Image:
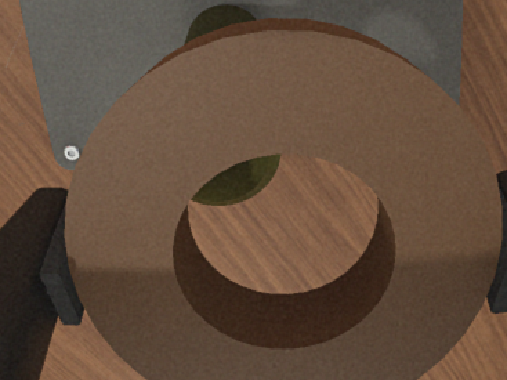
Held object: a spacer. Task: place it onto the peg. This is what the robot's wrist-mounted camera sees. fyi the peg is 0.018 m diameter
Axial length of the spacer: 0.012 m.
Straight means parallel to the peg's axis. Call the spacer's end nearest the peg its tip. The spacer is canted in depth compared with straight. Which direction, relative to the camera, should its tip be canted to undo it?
Toward the camera
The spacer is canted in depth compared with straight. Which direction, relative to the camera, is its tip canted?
Away from the camera
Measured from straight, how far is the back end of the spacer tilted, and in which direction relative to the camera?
8°, toward the camera
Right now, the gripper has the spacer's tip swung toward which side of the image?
Right
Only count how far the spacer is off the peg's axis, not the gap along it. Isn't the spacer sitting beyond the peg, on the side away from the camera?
Yes
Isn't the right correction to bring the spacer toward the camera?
Yes
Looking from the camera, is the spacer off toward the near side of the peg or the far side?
Far side
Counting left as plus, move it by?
8 mm
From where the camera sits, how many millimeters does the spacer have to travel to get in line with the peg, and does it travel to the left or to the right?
8 mm, to the left
